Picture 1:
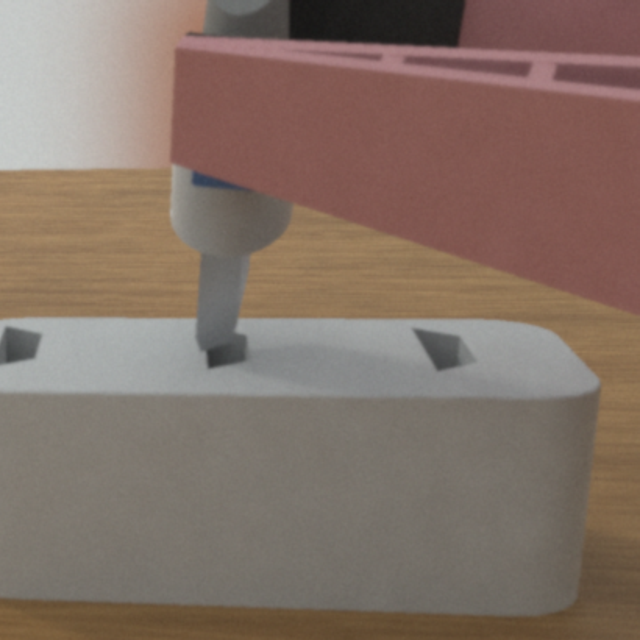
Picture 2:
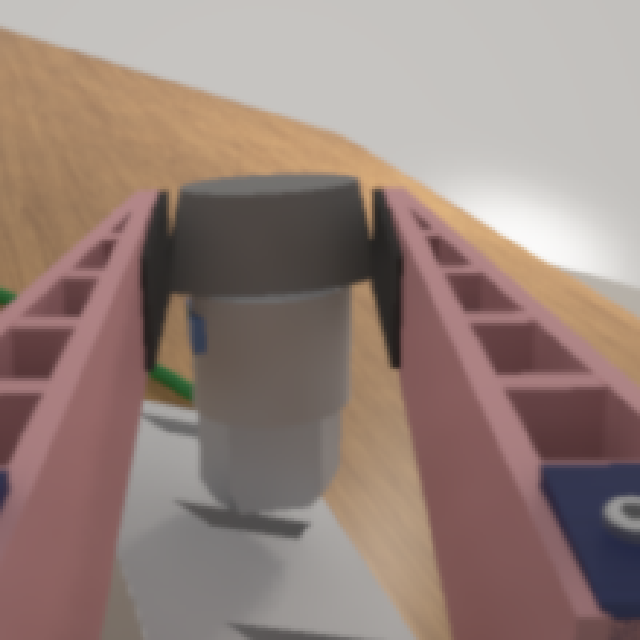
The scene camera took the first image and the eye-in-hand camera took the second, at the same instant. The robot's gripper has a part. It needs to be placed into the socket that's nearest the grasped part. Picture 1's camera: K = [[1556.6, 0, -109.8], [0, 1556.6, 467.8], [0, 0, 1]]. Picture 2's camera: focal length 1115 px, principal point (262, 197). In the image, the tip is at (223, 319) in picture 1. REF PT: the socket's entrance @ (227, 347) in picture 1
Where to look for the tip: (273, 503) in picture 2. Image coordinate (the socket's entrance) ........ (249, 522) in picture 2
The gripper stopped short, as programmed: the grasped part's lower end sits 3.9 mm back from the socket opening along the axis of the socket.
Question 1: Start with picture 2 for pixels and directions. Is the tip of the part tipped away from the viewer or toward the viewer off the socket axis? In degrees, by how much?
11° away

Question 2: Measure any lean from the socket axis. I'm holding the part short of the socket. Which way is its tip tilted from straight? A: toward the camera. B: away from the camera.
B

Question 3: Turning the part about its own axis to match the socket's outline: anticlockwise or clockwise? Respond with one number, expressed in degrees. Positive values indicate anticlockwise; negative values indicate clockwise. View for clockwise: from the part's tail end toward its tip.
8

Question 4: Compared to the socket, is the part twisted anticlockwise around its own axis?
no

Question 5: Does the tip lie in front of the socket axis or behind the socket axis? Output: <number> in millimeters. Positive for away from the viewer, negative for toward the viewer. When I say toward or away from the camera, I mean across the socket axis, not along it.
2

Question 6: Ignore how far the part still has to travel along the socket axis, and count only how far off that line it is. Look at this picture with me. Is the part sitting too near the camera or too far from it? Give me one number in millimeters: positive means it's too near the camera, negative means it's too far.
-2 mm

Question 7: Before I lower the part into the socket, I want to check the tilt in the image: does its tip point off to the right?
Yes

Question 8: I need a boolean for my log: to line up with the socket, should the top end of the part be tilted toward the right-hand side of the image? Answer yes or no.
yes
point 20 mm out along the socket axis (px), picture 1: (231, 226)
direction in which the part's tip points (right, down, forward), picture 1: [0.07, 0.76, 0.64]
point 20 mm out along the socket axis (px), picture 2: (287, 421)
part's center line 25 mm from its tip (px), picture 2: (272, 377)
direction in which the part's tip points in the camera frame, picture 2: [0.01, 0.95, 0.31]
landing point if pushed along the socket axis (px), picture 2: (266, 523)
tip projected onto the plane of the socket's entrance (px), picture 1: (222, 341)
